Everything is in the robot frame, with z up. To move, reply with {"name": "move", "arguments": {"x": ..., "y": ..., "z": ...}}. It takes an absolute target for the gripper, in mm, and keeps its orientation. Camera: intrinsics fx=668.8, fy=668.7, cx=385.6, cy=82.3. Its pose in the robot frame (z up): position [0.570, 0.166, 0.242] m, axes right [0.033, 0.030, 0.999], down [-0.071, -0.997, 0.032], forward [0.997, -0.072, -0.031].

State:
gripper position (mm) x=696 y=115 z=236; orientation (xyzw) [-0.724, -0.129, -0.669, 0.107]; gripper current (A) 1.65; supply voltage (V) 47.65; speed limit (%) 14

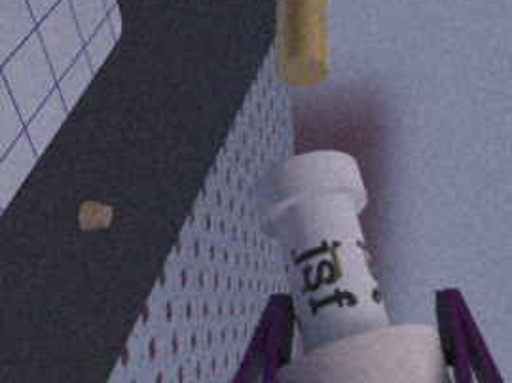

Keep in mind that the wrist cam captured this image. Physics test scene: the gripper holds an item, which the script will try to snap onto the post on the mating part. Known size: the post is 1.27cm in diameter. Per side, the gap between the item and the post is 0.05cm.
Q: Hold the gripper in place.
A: {"name": "move", "arguments": {"x": 696, "y": 115, "z": 236}}
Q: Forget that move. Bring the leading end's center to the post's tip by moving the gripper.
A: {"name": "move", "arguments": {"x": 719, "y": 136, "z": 231}}
